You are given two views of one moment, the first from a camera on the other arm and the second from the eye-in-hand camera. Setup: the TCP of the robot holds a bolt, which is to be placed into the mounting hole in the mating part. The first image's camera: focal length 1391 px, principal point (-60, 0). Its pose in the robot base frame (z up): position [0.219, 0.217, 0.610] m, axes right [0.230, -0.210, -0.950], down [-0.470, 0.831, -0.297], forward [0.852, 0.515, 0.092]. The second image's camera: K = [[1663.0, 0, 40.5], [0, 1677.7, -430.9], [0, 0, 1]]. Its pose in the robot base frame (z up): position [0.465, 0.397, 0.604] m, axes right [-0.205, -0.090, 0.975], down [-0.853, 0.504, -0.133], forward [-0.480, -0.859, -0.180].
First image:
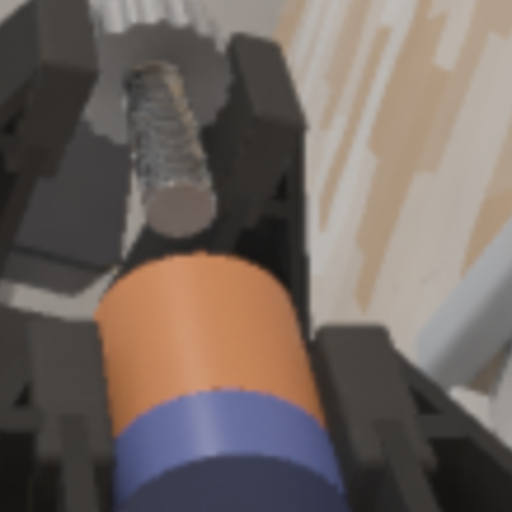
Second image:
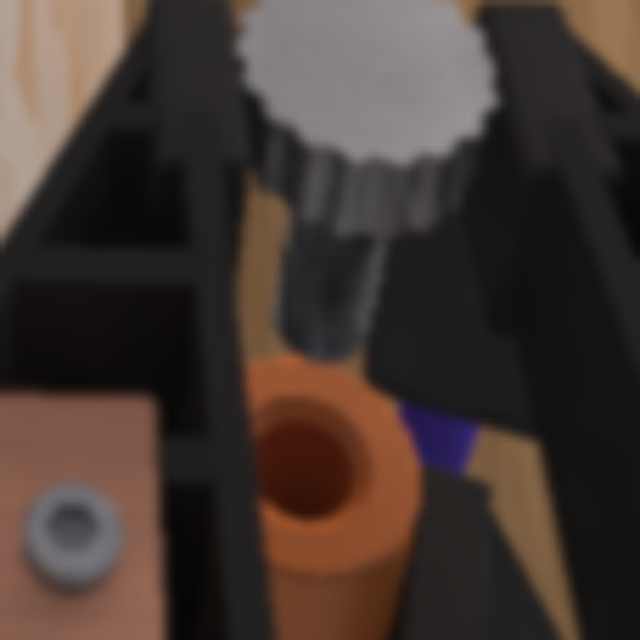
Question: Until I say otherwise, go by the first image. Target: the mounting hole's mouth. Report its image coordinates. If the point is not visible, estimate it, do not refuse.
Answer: (191, 327)
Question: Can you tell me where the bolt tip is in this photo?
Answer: (180, 210)
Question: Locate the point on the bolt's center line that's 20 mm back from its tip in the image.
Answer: (155, 101)
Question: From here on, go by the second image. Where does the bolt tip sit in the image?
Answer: (318, 324)
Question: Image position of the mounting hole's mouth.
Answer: (303, 460)
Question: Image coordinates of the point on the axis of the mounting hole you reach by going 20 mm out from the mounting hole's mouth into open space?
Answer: (327, 311)
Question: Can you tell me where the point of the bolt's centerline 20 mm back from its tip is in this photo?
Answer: (348, 159)
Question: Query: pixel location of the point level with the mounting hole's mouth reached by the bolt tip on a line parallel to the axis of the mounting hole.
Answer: (302, 429)
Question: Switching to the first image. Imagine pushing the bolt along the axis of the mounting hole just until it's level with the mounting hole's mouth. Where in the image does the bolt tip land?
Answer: (200, 307)
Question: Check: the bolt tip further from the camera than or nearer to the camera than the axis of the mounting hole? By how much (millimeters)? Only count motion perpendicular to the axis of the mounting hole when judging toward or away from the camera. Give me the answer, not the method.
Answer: Nearer, 2.5 mm
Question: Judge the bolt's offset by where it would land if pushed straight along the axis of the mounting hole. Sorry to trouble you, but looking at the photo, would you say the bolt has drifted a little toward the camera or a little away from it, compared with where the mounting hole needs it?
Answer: toward
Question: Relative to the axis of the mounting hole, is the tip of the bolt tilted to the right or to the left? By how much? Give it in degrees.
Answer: Right, 0.7°
